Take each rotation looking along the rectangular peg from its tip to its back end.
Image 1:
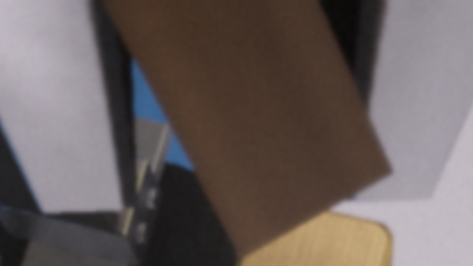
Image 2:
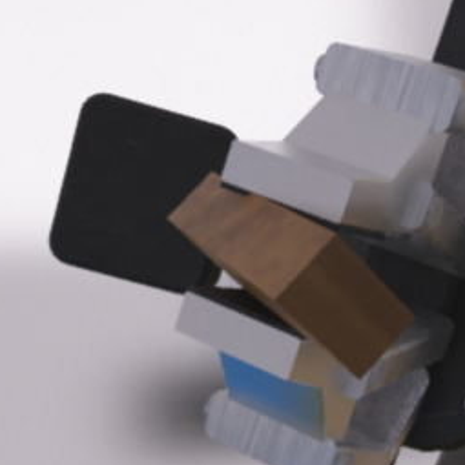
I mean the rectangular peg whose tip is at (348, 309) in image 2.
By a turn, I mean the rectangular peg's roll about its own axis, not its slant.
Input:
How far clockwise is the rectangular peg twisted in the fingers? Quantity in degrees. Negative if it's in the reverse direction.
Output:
27
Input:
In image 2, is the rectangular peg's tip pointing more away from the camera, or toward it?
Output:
Toward
